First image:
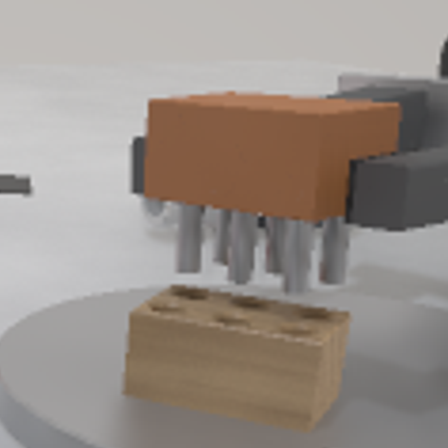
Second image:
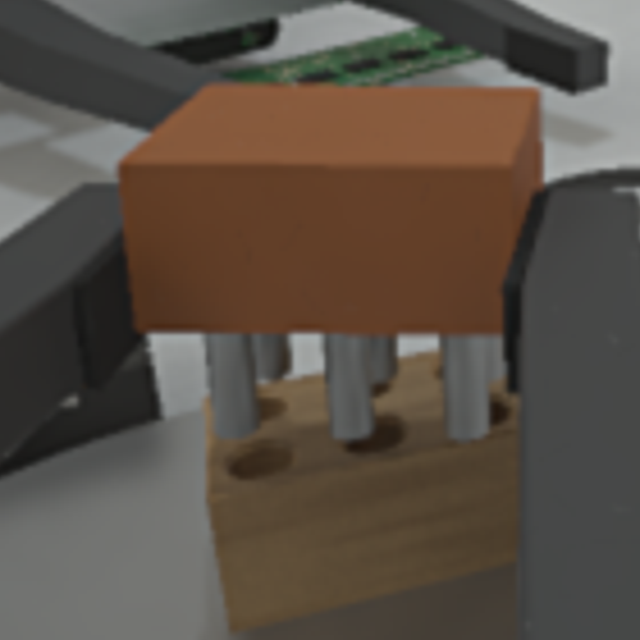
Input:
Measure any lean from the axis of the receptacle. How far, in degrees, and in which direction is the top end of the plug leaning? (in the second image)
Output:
3° to the right
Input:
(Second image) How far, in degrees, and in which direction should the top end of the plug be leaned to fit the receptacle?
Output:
3° to the left
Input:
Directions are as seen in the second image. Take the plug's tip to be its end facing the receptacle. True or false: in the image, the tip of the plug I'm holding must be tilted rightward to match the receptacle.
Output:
True
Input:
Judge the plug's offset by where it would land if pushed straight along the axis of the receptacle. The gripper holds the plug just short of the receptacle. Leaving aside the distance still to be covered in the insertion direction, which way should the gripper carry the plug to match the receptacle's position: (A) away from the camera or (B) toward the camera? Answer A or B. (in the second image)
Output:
A
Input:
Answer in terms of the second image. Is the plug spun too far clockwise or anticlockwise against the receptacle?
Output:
clockwise
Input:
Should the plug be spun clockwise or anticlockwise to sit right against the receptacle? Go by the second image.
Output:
anticlockwise
